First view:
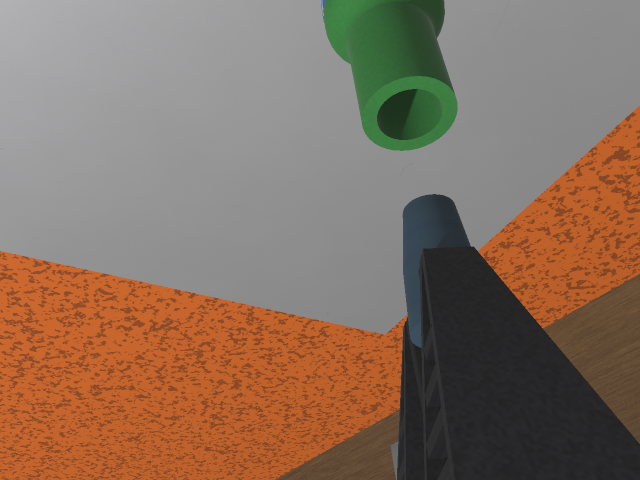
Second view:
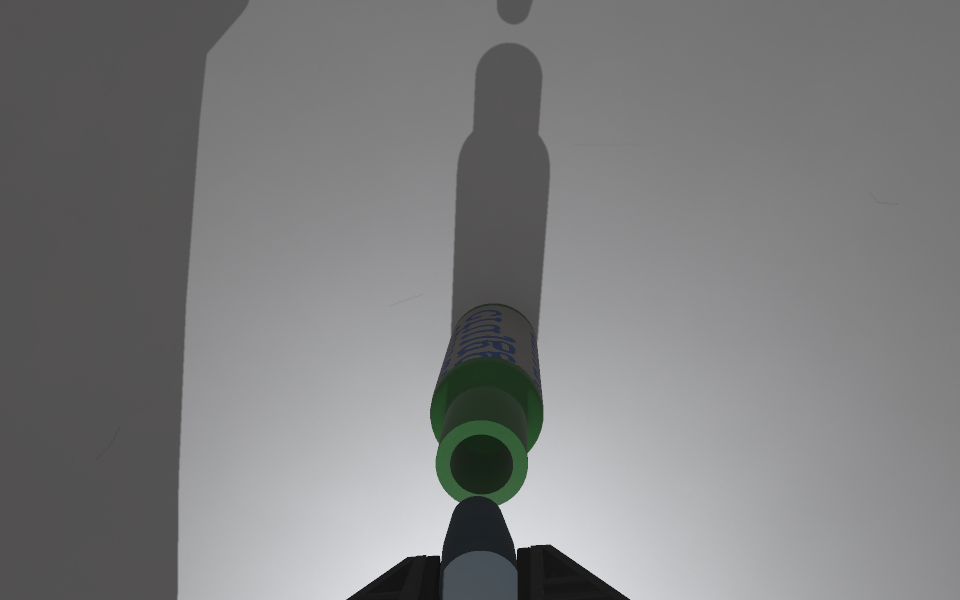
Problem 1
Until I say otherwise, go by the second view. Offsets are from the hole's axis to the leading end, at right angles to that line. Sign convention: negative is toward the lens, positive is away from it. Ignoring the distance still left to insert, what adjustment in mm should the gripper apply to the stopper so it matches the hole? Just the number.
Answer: -0.8

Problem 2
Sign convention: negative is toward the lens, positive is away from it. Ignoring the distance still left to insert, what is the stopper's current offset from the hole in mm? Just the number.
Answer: 0.8

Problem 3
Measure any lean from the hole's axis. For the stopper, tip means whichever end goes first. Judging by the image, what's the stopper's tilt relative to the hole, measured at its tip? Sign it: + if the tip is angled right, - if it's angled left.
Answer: -4°

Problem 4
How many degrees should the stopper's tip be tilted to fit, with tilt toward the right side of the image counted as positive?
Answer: 4°

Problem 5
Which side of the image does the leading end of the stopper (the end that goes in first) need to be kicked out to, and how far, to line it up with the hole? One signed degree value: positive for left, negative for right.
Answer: -4°
